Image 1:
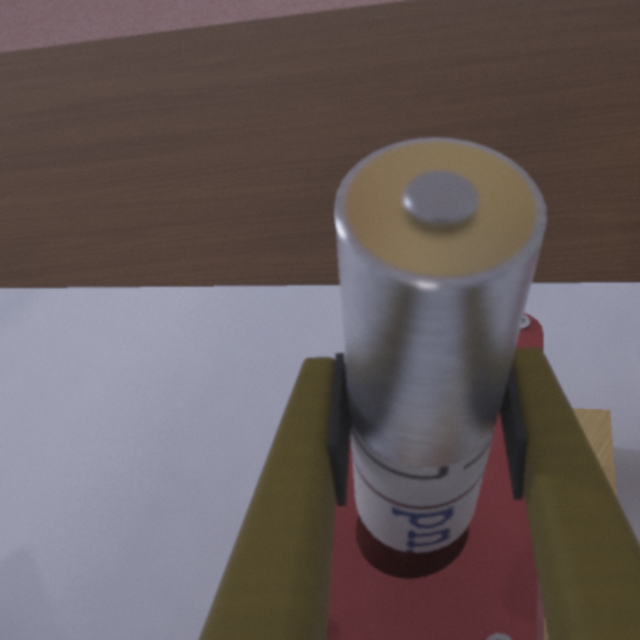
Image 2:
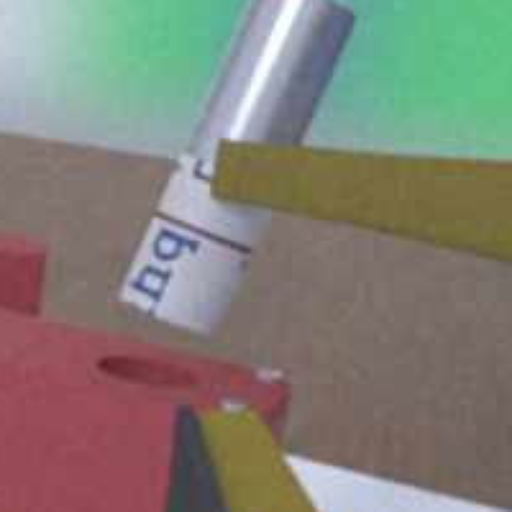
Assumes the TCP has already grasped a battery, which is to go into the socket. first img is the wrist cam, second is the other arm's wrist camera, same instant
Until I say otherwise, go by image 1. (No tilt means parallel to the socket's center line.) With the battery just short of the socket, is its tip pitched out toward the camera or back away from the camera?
Back away from the camera
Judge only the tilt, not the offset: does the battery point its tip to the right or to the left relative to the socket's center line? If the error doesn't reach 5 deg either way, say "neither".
Left
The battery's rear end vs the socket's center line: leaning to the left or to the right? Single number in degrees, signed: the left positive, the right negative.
-6
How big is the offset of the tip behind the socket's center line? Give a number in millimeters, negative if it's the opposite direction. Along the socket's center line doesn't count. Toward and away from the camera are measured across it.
-1.9
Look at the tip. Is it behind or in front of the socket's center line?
In front
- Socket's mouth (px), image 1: [412, 524]
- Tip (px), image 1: [415, 492]
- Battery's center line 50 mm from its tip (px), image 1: [430, 322]
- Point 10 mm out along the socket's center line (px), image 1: [405, 491]
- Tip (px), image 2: [166, 317]
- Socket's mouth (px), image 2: [147, 371]
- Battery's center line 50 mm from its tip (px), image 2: [266, 91]
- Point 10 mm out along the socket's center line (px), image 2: [155, 325]
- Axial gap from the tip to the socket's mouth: 11.8 mm
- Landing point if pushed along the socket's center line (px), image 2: [156, 370]
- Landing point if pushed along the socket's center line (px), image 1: [423, 531]
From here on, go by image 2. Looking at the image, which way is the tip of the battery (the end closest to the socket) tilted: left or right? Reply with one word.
left
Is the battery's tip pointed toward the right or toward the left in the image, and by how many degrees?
Toward the left, 14°
